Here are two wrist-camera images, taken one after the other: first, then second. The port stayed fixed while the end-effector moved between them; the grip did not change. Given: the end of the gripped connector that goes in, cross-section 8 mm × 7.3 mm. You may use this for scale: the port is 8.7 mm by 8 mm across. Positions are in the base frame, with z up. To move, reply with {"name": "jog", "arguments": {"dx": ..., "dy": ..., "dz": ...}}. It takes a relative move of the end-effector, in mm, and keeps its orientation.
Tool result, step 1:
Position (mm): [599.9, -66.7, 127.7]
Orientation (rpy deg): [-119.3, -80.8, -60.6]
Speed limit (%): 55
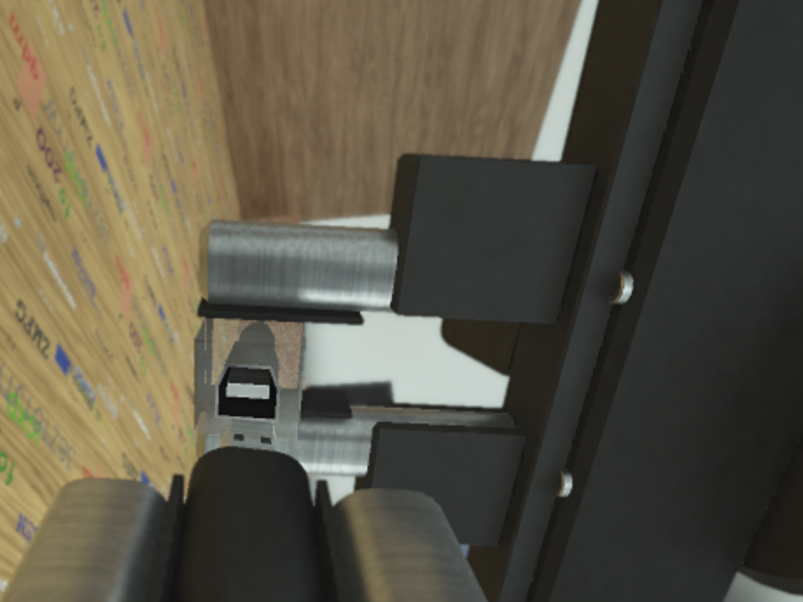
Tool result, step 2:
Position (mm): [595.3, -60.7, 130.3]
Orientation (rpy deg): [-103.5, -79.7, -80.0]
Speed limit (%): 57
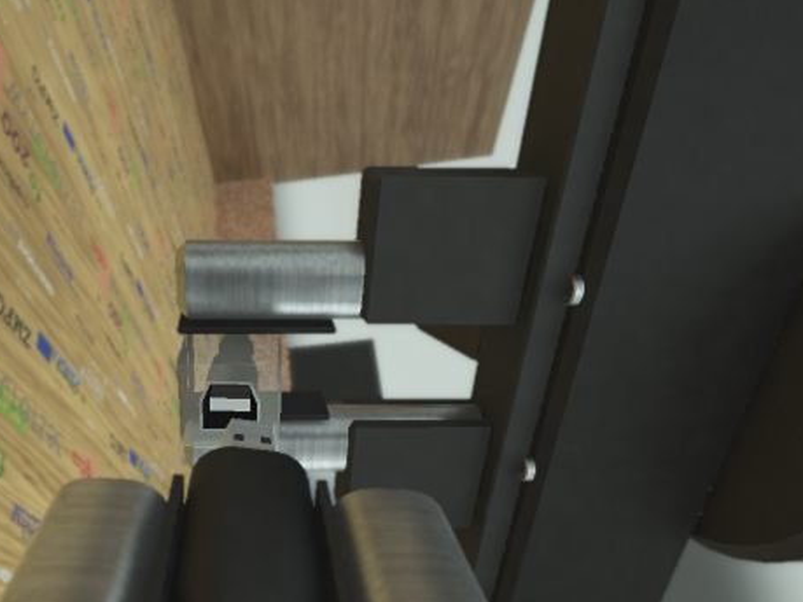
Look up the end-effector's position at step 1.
[599.9, -66.7, 127.7]
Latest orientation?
[-103.5, -79.7, -80.0]
